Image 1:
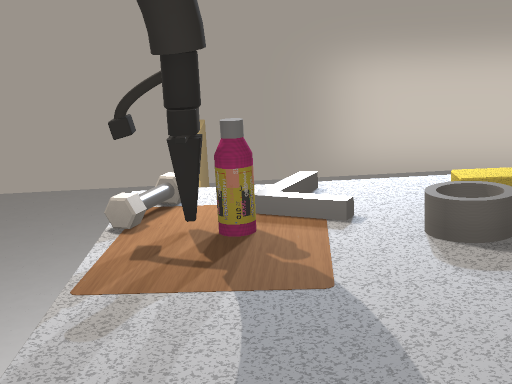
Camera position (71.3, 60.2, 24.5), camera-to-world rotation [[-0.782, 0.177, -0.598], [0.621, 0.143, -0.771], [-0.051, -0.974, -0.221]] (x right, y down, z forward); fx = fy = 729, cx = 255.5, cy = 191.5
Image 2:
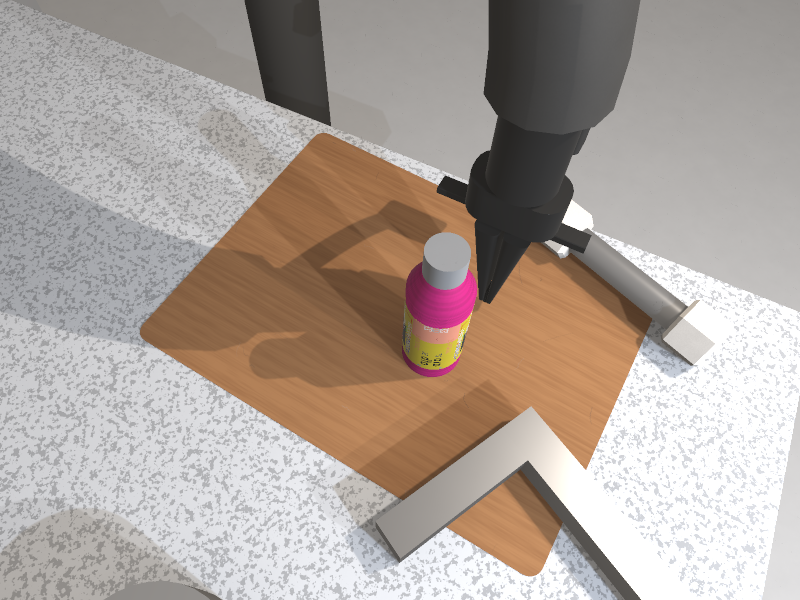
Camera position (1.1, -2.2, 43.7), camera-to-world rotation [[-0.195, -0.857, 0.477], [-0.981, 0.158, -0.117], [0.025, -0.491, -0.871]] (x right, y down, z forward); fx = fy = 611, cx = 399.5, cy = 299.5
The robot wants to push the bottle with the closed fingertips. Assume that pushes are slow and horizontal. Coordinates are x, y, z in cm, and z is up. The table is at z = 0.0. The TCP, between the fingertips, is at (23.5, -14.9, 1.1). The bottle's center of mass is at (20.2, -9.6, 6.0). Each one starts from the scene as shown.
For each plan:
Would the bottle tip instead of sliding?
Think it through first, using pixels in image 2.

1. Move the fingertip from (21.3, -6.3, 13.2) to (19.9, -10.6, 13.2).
Center of mass: (437, 314)
Path: (388, 250) to (463, 259)
The push is 13.2 cm up, and the edge of the base is 2.3 cm past the center of mass.
Tipping takes table friction over about 0.2, and most tables have more.
Answer: Yes.

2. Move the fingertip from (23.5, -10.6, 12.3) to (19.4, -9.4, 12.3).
Center of mass: (437, 314)
Path: (447, 219) to (443, 276)
The push is 12.3 cm up, and the edge of the base is 2.3 cm past the center of mass.
Tipping takes table friction over about 0.2, and most tables have more.
Answer: Yes.
